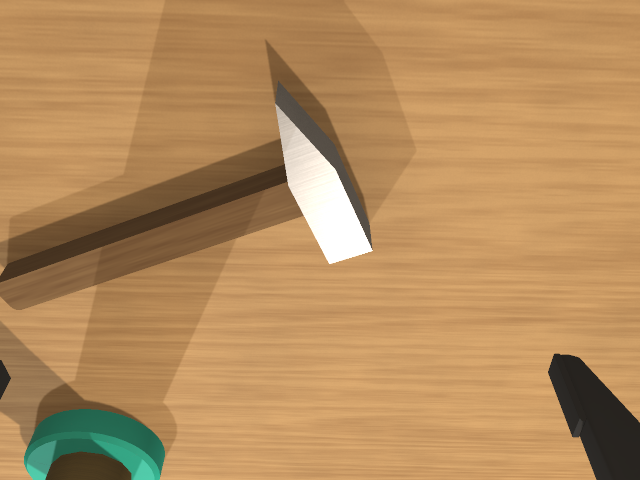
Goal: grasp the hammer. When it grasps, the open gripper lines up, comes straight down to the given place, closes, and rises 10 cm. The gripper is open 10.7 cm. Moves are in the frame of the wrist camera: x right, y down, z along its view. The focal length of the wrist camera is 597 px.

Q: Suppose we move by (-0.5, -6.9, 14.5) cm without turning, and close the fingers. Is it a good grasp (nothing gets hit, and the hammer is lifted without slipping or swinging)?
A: Yes

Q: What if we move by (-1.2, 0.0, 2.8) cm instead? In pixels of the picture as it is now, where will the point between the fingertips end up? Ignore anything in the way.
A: (238, 341)

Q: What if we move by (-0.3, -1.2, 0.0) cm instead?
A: (260, 306)

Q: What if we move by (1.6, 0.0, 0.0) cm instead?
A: (357, 365)

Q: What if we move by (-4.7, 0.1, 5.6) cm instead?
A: (128, 330)

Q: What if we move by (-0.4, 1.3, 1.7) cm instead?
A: (266, 405)

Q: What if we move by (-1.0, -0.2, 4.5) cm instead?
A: (252, 322)

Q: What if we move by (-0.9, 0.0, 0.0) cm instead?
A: (230, 365)

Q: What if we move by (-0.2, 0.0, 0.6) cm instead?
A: (267, 359)
